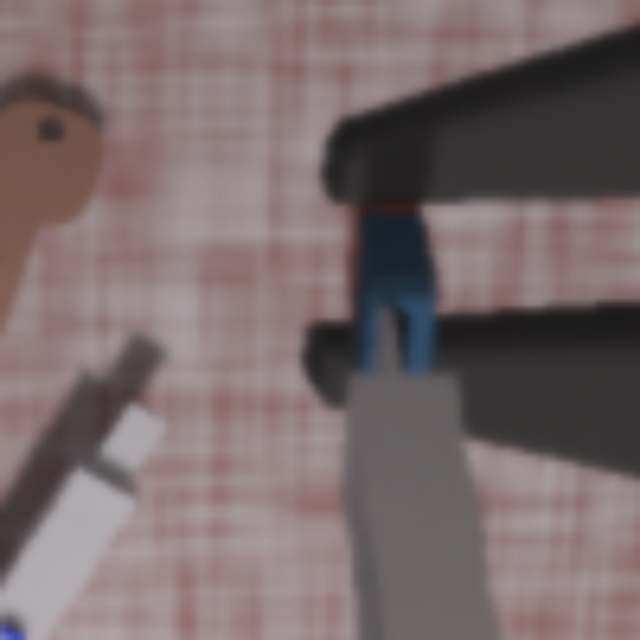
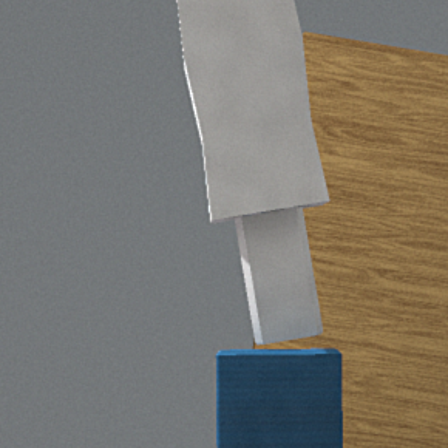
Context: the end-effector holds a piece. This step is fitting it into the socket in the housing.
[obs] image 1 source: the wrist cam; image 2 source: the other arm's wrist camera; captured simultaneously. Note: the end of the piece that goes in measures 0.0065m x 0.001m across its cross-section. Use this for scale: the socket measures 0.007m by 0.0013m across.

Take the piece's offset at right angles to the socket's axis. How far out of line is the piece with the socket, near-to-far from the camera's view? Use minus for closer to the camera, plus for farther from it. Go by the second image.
+1.4 mm
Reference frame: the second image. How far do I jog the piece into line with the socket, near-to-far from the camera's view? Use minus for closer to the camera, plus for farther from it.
-1.4 mm
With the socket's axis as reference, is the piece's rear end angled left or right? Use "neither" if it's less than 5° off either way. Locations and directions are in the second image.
left
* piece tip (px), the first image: (382, 337)
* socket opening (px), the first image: (399, 346)
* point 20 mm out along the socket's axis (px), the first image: (419, 476)
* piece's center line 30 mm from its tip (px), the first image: (421, 602)
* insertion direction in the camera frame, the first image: [0.03, -0.53, 0.85]
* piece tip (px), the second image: (290, 339)
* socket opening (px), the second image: (278, 349)
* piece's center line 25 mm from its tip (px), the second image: (245, 75)
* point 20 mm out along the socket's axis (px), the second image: (276, 134)
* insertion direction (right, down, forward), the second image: [0.01, 1.00, 0.00]
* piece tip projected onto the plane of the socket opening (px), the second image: (290, 349)
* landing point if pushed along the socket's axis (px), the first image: (382, 332)
